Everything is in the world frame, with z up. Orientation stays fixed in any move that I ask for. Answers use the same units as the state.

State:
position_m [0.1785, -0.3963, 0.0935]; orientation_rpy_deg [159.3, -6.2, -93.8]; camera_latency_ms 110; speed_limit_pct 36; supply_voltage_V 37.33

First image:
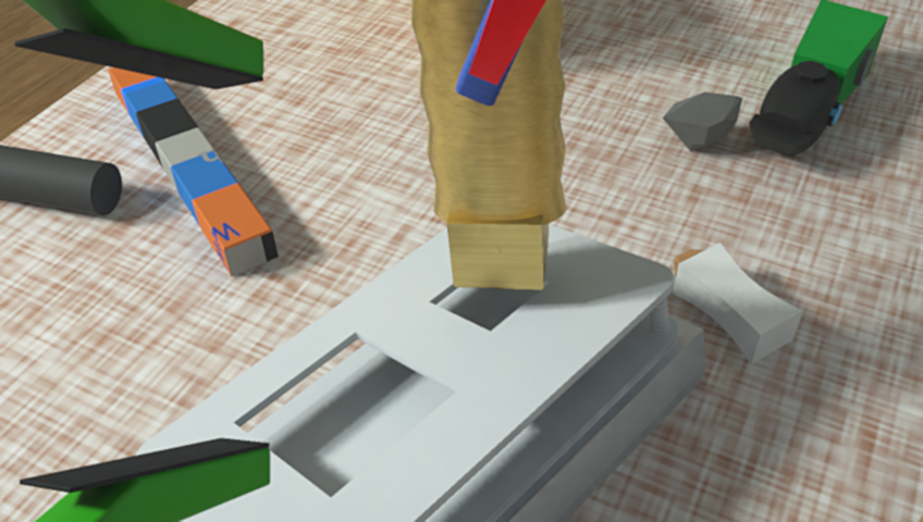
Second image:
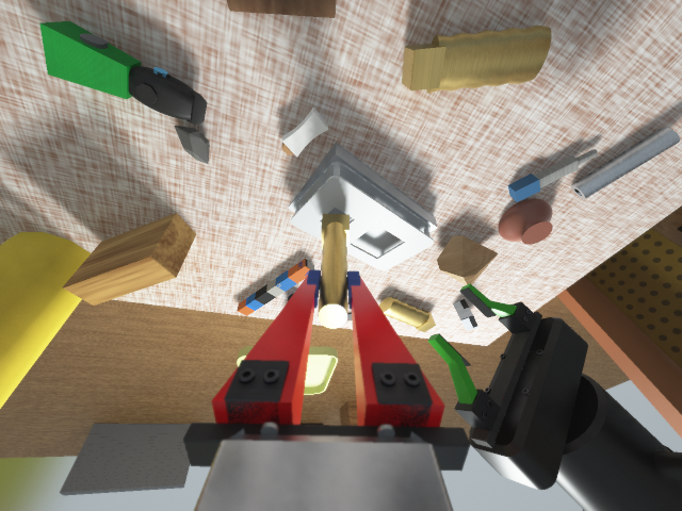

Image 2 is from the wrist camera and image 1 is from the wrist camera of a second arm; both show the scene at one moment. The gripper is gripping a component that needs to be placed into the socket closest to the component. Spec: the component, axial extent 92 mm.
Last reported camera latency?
110 ms
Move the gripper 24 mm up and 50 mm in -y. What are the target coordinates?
[0.1785, -0.4463, 0.1175]
